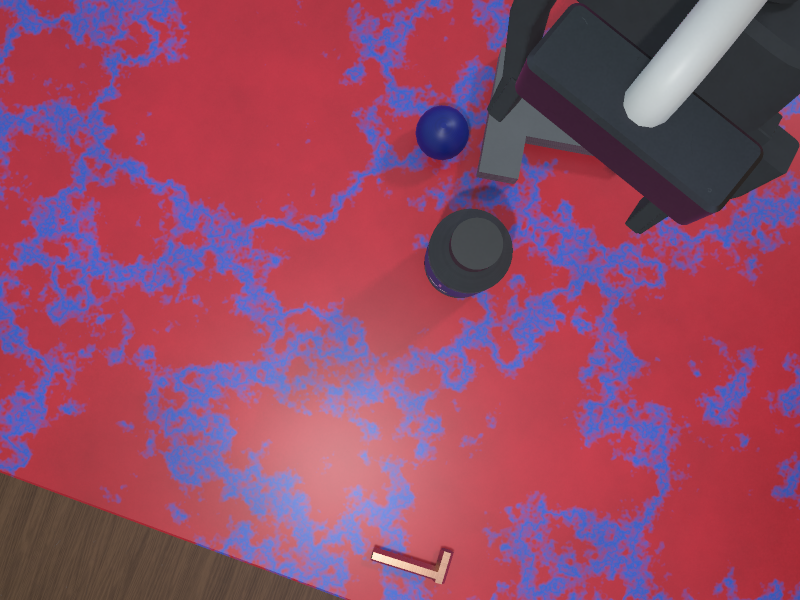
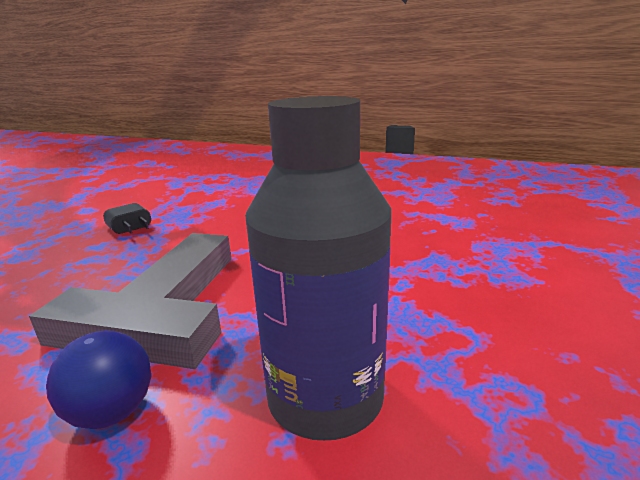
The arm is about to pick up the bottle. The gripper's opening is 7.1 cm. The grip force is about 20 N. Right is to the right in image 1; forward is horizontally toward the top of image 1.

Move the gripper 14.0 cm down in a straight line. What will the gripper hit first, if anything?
Nothing
